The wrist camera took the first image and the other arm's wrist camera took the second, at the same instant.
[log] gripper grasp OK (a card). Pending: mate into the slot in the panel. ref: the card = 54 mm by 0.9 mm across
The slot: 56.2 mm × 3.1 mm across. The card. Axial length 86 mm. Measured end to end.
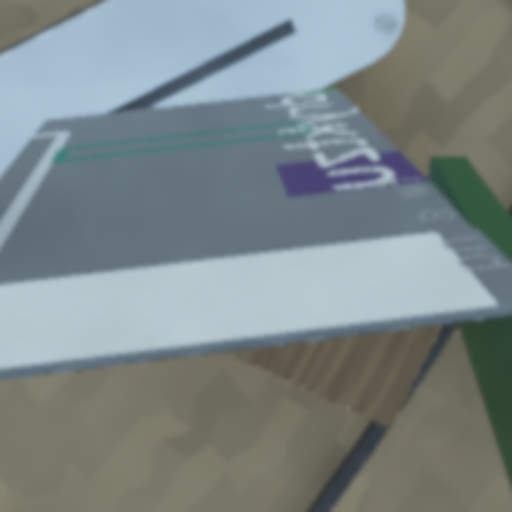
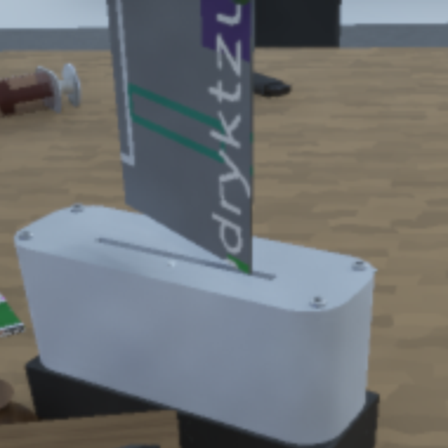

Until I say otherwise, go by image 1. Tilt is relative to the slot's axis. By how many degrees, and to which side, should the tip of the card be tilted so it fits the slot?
2° to the right

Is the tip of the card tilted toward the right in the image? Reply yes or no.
no

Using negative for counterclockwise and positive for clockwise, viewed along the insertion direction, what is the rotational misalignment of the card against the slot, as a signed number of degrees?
+22°

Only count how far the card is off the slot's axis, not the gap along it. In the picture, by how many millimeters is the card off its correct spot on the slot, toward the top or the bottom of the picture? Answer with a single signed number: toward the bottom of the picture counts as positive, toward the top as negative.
+1.2 mm

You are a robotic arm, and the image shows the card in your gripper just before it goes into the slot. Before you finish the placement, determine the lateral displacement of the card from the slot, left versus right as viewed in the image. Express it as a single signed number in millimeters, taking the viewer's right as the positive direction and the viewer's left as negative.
+5.3 mm

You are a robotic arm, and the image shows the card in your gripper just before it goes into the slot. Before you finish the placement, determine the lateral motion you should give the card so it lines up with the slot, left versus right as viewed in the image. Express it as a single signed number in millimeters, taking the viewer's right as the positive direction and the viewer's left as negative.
-5.3 mm

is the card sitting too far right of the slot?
yes

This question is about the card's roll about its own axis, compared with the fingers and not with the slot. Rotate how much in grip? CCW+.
-5°
